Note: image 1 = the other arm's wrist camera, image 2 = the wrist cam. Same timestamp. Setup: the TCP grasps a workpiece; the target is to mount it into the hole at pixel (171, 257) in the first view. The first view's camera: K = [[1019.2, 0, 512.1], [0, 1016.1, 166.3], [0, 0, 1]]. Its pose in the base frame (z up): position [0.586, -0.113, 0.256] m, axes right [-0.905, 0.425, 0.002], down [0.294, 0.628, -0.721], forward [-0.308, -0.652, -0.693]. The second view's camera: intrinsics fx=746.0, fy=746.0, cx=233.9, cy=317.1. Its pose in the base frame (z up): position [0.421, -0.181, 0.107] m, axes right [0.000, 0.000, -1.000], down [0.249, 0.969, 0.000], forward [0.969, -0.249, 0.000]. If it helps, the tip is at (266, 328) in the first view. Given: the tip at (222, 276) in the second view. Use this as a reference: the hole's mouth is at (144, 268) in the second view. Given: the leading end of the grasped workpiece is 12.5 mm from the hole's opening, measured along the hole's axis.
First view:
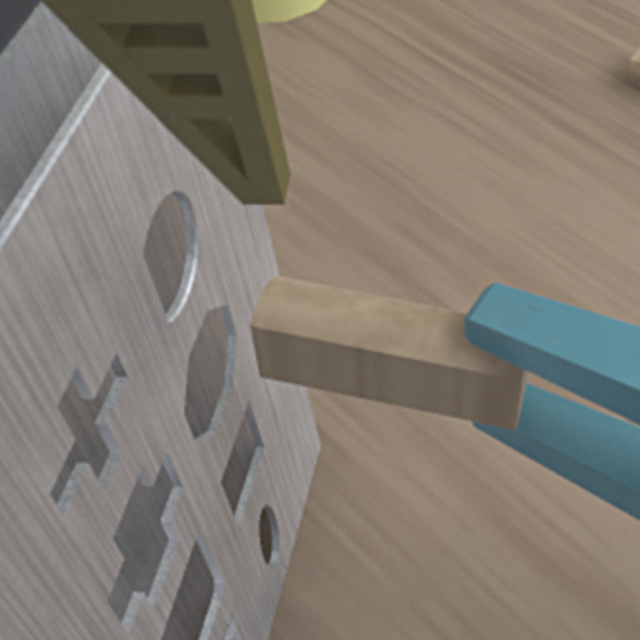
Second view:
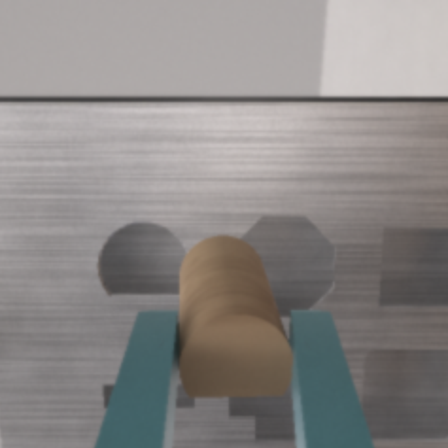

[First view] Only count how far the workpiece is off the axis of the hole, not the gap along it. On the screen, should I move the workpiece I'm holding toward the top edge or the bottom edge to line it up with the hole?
top
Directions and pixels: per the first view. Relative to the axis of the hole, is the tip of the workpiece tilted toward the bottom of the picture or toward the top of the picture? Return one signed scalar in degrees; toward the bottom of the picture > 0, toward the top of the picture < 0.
-6
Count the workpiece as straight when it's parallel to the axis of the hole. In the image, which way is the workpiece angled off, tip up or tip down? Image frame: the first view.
Tip up
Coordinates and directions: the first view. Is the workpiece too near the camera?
No
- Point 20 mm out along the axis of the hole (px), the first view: (290, 267)
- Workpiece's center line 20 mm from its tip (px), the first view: (375, 350)
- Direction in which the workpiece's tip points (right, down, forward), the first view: [-0.98, -0.18, 0.09]
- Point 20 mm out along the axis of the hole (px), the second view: (133, 289)
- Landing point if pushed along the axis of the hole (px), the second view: (223, 264)
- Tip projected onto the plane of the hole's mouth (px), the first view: (197, 321)
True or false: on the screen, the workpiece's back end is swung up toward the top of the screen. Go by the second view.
False
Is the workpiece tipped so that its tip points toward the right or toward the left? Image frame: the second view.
Its tip points toward the left.
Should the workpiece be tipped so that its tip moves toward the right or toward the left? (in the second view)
Its tip should move toward the right.
